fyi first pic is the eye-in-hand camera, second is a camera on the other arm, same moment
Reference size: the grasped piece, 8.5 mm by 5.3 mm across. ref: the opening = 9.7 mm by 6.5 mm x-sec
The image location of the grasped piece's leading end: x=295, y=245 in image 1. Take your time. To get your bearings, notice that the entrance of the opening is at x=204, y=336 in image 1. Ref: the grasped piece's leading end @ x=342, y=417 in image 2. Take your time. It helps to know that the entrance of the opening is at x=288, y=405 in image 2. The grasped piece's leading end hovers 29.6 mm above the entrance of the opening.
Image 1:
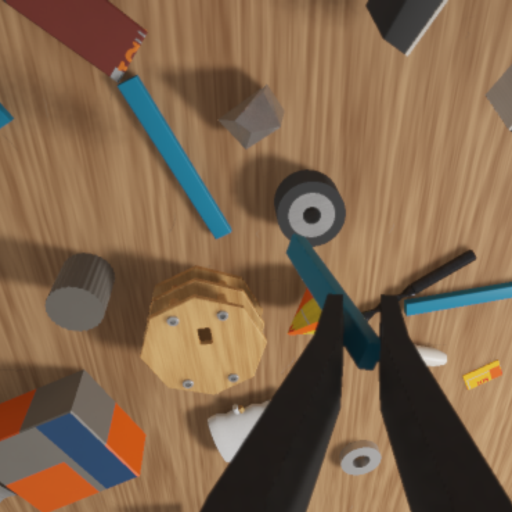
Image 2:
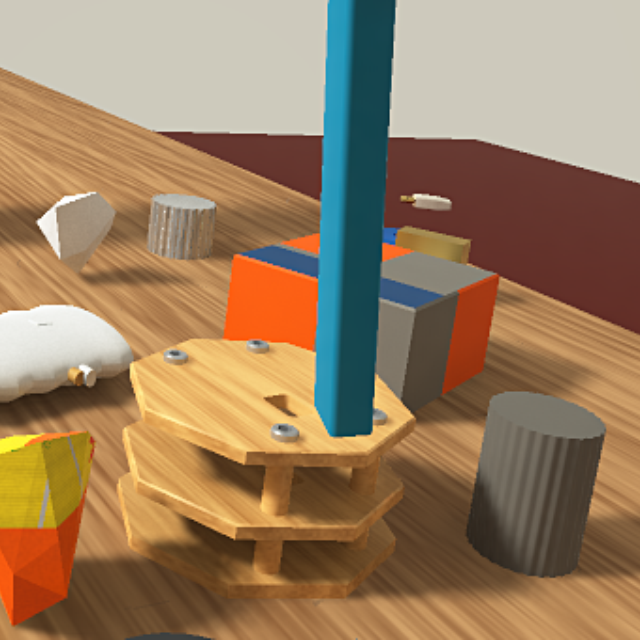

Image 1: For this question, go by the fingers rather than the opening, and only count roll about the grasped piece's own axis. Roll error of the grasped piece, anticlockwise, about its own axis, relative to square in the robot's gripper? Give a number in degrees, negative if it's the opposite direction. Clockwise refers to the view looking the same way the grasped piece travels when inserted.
-25
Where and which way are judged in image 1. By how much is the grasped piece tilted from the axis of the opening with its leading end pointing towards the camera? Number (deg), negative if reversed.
-2
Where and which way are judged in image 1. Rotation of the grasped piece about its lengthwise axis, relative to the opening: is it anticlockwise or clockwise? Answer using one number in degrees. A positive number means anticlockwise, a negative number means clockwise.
-24
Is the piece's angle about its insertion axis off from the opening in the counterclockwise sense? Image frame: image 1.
No.
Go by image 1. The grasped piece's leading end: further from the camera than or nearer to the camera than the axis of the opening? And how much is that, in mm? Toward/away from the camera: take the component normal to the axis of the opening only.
nearer, 59.6 mm
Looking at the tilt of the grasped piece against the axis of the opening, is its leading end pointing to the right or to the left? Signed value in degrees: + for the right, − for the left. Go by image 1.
-9
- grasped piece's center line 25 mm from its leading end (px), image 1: x=316, y=276
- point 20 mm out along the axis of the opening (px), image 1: x=203, y=363
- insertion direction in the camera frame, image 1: [-0.21, -0.58, 0.79]
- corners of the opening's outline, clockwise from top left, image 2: x=260, y=397, x=286, y=393, x=317, y=413, x=291, y=417
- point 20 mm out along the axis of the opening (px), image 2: x=302, y=309
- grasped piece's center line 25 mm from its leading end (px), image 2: x=350, y=227
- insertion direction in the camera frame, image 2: [-0.10, 0.97, 0.21]
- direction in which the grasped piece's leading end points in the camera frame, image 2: [0.02, 0.95, 0.31]
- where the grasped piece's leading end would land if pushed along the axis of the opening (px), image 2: x=310, y=630
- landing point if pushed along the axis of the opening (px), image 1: x=286, y=212
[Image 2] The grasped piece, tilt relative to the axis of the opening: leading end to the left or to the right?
right
